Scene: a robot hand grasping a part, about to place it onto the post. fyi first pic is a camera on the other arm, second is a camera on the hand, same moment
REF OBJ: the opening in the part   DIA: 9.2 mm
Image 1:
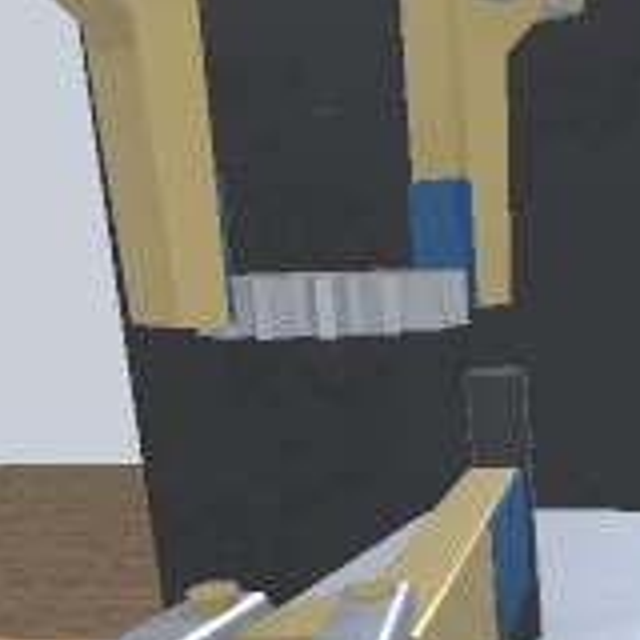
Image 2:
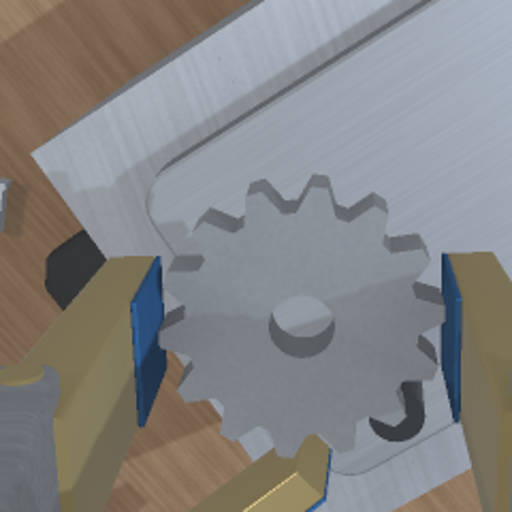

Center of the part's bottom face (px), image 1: (338, 327)
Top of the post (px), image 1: (495, 371)
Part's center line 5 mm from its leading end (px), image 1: (335, 294)
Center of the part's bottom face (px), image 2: (303, 308)
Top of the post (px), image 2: (396, 416)
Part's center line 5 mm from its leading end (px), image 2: (302, 319)
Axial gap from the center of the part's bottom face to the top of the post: 7.1 mm
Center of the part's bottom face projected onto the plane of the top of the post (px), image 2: (306, 291)
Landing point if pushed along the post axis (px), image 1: (343, 372)
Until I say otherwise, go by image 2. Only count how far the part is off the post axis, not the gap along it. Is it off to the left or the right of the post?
left
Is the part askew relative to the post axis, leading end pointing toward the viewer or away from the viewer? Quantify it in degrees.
Away, 1.3°
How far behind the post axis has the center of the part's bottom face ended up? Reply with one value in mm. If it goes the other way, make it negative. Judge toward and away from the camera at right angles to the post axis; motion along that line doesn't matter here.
-19.7
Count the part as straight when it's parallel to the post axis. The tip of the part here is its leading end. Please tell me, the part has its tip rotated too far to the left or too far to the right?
Too far to the left.
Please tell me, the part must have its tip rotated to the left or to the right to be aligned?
To the right.
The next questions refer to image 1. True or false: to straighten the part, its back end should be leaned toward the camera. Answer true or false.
true
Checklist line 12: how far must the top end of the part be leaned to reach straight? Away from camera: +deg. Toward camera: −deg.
-2.1°
